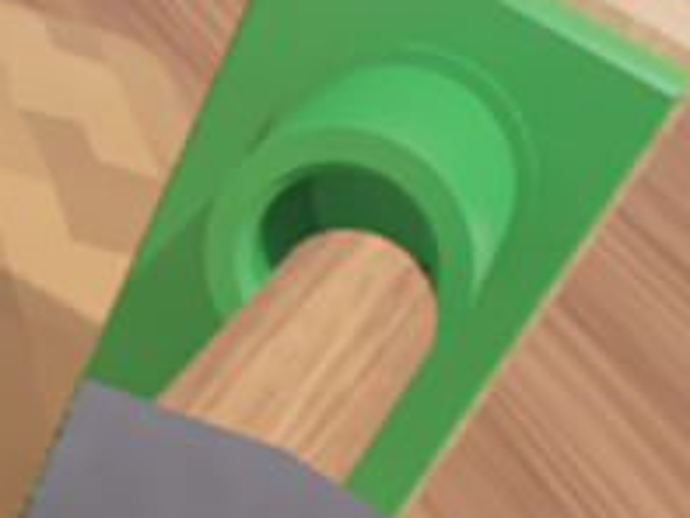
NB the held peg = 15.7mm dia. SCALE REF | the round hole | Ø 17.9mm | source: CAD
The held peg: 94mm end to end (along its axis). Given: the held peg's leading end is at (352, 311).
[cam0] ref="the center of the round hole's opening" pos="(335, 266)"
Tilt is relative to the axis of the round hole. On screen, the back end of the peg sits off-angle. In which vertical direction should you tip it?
Up
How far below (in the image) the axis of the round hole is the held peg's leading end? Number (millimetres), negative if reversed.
1.1
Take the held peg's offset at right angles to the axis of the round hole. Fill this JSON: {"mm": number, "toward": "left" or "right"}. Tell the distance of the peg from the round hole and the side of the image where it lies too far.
{"mm": 3.8, "toward": "right"}
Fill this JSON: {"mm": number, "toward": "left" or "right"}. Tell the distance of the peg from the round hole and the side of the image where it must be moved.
{"mm": 3.8, "toward": "left"}
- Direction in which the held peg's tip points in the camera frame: [0.43, -0.54, 0.72]
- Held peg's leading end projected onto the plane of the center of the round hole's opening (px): (372, 281)
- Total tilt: 6.0°
